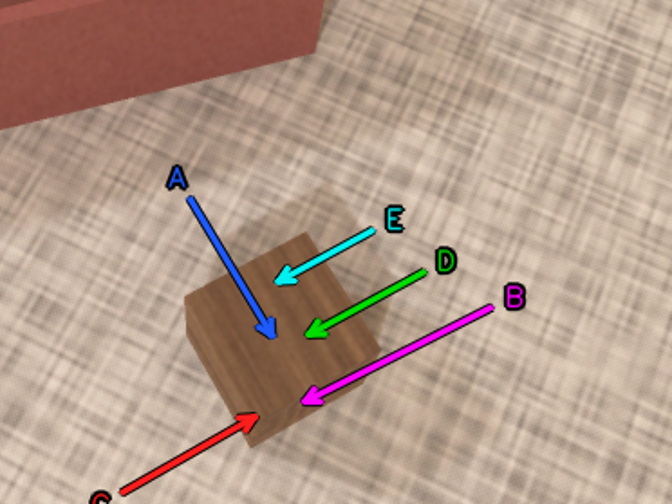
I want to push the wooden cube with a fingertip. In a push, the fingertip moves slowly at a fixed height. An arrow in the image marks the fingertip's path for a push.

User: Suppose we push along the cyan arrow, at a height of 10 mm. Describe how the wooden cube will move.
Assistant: It slides, and turns counterclockwise by about 20° (seen from above).
